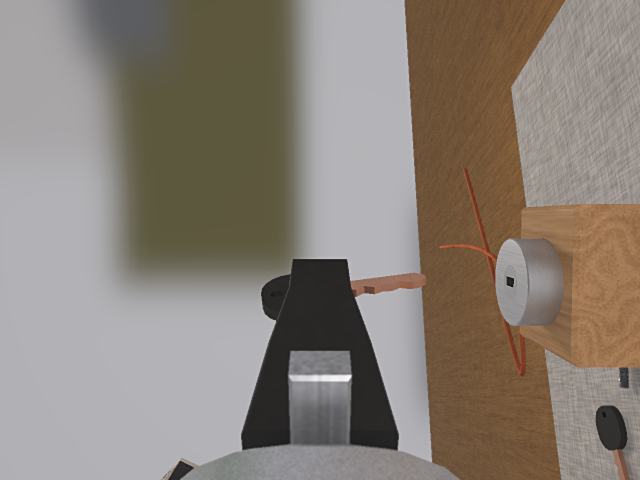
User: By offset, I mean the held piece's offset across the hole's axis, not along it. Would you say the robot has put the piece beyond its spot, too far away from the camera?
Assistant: No
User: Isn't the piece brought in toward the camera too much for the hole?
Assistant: Yes
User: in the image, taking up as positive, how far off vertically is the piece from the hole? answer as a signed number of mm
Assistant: +0.8 mm
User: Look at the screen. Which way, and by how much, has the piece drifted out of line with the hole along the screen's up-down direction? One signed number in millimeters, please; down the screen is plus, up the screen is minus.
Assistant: -0.8 mm
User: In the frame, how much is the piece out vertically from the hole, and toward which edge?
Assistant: 0.8 mm, toward the top edge
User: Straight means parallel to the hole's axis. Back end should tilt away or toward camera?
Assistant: away
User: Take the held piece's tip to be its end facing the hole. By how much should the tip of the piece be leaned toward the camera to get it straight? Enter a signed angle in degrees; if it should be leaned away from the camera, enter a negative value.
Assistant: 6°
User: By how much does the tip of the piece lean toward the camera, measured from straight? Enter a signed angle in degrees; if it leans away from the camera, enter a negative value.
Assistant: -6°
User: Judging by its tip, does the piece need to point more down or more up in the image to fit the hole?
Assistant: down
